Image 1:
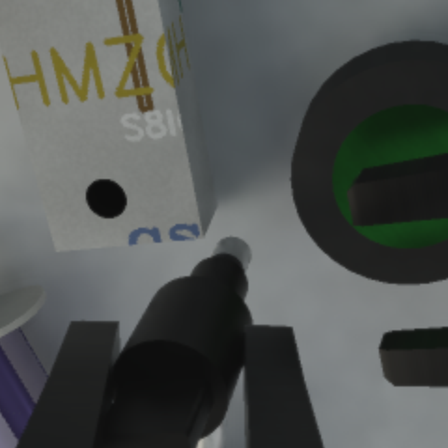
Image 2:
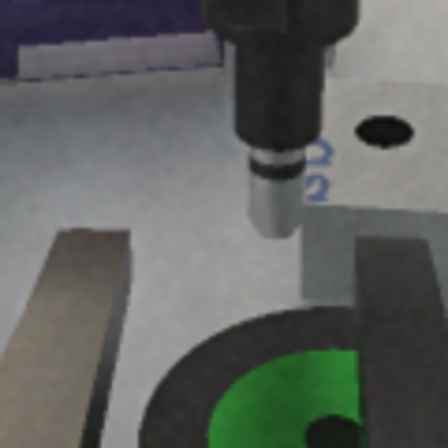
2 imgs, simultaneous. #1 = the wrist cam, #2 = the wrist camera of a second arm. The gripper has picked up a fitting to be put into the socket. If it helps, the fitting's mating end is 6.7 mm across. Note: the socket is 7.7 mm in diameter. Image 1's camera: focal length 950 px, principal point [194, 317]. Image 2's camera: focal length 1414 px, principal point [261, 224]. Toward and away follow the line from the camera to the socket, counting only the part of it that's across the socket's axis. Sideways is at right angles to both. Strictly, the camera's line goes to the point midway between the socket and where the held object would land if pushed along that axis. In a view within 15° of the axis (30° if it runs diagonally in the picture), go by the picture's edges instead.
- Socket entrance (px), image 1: [106, 198]
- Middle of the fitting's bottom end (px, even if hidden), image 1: [235, 249]
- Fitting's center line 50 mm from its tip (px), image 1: [164, 401]
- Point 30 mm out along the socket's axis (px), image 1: [53, 273]
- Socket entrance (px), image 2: [384, 131]
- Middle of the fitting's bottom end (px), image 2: [275, 228]
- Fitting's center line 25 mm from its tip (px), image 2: [280, 42]
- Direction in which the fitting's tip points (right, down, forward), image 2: [-0.01, 0.81, 0.59]
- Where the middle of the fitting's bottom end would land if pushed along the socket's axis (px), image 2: [275, 229]
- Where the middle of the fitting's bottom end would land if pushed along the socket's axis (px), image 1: [235, 248]

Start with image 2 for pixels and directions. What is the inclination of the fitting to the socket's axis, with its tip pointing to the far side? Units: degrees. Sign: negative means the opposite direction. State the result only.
-2

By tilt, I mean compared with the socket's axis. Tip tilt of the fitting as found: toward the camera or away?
As found, the tip is tilted 2° toward the camera.

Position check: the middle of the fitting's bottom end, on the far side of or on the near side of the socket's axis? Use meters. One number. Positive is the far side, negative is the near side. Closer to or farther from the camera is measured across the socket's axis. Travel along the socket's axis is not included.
-0.0211

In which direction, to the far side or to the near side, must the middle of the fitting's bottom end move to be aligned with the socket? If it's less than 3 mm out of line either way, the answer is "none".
Far side

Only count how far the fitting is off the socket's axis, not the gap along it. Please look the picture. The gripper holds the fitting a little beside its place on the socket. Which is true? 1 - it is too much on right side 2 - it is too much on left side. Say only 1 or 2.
2

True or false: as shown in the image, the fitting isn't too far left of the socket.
False

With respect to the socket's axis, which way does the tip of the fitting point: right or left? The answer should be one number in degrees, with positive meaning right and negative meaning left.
-1

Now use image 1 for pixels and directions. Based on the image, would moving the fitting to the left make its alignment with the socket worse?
No
